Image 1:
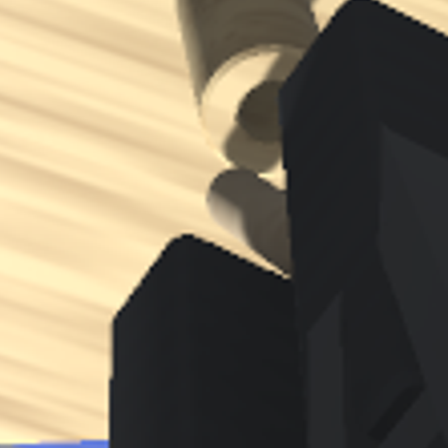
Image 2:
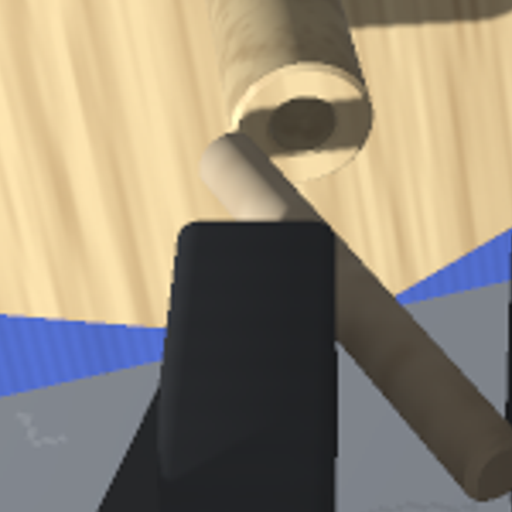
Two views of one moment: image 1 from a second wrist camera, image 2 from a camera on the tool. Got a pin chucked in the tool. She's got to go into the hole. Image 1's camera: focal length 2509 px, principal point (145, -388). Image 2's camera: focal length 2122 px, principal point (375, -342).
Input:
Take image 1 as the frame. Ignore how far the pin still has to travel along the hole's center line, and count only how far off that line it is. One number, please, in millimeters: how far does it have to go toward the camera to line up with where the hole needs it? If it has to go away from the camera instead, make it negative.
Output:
+4.1 mm
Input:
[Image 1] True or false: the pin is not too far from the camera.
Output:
False
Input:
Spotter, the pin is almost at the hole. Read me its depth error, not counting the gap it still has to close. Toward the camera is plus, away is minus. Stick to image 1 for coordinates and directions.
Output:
-4.1 mm
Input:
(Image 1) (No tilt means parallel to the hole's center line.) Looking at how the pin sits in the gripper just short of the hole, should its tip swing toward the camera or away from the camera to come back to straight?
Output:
Its tip should swing 16° toward the camera.
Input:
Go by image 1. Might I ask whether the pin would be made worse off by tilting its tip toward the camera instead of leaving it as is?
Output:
No
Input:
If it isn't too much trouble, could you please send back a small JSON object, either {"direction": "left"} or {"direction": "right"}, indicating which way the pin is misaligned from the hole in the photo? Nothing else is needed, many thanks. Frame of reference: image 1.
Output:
{"direction": "left"}
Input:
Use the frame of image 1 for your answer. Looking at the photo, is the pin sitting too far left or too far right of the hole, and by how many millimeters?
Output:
Too far left, 3.8 mm
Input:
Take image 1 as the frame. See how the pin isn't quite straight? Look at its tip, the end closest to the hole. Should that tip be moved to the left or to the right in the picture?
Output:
Right
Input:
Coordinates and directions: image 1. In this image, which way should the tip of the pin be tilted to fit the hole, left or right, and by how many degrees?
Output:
Right, 12 degrees
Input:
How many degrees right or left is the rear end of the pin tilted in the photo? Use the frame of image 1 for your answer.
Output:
12° right.
